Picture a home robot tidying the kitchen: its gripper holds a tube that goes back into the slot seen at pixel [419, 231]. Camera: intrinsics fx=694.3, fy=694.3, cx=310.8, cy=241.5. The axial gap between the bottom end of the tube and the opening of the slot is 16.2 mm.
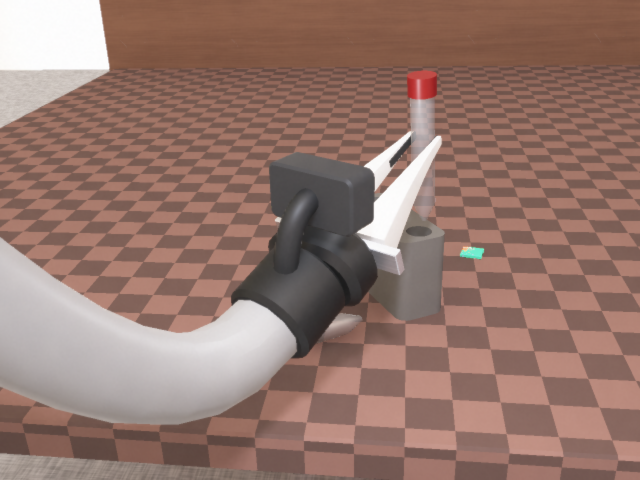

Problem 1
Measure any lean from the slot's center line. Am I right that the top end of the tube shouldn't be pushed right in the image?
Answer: No
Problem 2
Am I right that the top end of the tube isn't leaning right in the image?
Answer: Yes
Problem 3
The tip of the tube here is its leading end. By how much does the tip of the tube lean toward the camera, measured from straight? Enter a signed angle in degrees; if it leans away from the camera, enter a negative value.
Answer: -5°
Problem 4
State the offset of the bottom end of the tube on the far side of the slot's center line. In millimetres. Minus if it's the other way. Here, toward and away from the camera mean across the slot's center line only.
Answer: -15
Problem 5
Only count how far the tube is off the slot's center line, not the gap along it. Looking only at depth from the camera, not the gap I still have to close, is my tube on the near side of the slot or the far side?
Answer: It's on the near side.
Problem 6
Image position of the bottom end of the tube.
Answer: (424, 219)
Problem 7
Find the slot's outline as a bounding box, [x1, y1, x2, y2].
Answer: [406, 226, 432, 236]
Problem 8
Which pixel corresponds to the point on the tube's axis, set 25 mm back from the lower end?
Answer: (423, 188)
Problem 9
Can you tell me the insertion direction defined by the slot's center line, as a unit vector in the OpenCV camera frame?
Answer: [0.03, 0.91, 0.42]
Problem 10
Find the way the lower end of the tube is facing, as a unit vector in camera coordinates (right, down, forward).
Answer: [0.09, 0.86, 0.50]
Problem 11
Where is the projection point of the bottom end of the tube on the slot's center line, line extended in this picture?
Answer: (419, 211)
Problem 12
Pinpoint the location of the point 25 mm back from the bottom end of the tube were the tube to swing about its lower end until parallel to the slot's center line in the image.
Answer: (425, 187)
